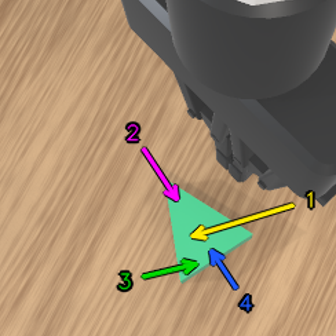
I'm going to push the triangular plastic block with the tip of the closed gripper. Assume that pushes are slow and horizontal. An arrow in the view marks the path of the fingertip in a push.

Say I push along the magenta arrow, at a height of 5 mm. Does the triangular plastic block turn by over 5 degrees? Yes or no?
No
